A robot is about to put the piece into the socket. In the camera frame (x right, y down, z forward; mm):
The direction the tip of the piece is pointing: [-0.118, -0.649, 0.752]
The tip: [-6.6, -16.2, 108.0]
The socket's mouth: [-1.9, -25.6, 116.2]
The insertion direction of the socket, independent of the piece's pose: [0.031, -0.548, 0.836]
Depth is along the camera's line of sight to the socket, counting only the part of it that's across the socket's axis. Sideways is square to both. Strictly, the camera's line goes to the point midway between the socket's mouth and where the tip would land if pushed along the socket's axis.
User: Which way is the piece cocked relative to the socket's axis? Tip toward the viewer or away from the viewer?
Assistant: toward
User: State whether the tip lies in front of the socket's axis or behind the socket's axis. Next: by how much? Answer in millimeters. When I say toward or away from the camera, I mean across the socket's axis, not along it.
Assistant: behind, 4.0 mm
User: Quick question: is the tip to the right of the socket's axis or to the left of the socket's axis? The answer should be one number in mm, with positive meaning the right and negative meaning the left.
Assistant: -3.7
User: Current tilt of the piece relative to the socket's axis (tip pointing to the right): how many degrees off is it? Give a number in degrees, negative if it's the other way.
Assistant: -10
